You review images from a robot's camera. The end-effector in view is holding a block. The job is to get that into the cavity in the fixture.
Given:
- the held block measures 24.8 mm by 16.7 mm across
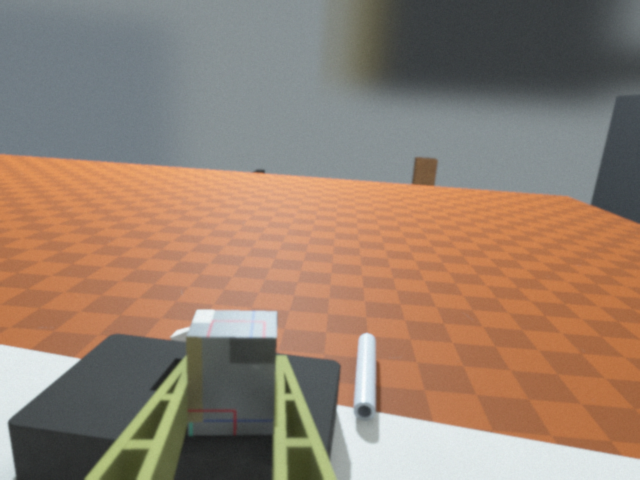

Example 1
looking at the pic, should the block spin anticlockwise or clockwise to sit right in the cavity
clockwise

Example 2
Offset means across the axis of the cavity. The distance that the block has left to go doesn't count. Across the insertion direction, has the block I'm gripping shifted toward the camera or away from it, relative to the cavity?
It has shifted toward the camera.

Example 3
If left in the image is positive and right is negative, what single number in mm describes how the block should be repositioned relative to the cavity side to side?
+10.5 mm
